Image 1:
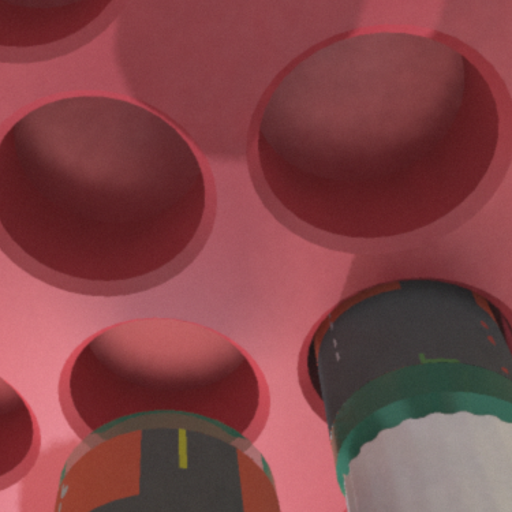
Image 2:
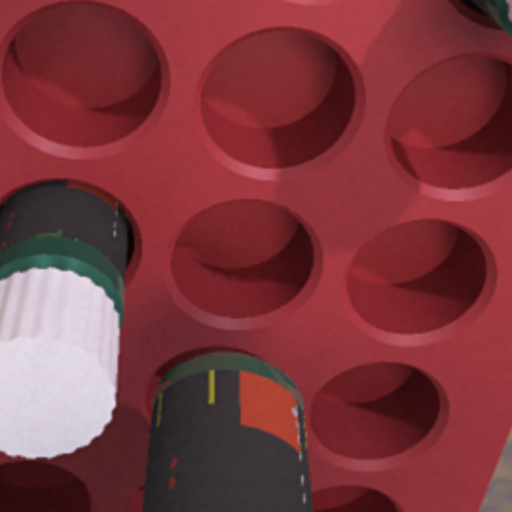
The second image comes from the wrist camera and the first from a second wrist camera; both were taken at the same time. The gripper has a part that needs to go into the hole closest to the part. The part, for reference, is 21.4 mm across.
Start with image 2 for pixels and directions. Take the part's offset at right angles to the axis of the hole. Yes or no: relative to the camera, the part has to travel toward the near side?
Yes

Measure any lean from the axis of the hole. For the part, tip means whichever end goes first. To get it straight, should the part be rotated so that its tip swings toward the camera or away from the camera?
Away from the camera

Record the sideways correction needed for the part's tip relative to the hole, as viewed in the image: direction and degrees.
Left, 6°

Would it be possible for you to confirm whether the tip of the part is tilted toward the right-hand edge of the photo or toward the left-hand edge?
It is tilted toward the right-hand edge.

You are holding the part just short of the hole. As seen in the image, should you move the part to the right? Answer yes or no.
Yes
